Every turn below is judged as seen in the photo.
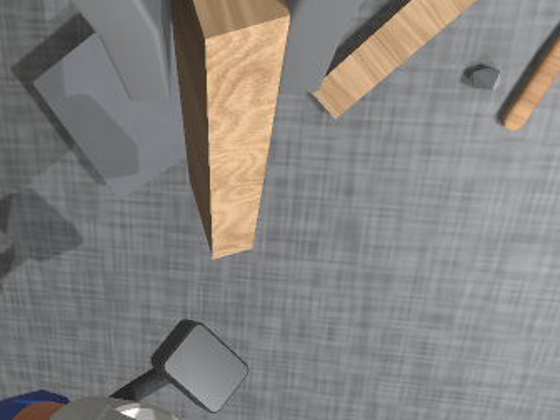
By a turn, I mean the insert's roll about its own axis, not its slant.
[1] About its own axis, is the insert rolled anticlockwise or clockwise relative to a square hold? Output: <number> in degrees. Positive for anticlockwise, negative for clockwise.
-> 15
